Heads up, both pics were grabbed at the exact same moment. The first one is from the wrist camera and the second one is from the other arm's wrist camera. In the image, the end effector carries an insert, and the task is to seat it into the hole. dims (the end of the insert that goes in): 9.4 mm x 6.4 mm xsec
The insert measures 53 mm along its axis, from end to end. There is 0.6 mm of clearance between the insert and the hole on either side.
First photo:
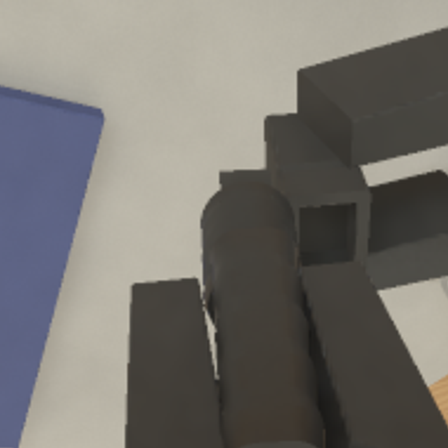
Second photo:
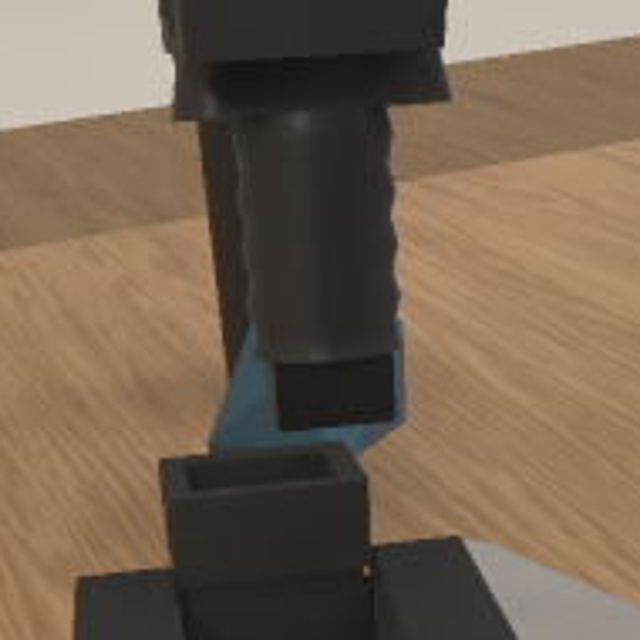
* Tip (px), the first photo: (245, 201)
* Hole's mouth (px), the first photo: (327, 240)
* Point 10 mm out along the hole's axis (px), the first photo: (340, 284)
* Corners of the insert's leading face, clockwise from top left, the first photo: (220, 170), (268, 168), (269, 229), (223, 231)
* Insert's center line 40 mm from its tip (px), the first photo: (266, 415)
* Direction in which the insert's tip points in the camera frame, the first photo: [-0.08, -0.72, 0.69]
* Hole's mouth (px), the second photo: (259, 468)
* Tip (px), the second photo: (331, 420)
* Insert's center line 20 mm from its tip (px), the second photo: (313, 145)
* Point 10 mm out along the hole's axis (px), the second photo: (247, 326)
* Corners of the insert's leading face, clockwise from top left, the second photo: (272, 419), (378, 408), (392, 421), (281, 432)
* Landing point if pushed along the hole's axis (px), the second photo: (331, 424)
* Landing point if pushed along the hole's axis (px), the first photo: (245, 199)
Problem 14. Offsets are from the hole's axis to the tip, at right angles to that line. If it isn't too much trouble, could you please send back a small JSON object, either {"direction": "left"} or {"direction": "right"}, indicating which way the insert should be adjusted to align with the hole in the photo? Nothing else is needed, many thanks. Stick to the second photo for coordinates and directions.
{"direction": "left"}
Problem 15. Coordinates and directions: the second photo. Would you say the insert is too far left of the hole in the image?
No
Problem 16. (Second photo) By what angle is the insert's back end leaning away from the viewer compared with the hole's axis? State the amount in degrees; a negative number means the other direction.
3
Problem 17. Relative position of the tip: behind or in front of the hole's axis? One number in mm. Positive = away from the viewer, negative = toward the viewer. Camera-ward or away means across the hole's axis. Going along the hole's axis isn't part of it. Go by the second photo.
11.7
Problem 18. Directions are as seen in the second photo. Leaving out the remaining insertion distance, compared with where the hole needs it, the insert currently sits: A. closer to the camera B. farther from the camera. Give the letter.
B
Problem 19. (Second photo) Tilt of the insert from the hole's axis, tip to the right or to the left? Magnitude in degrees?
Right, 1°
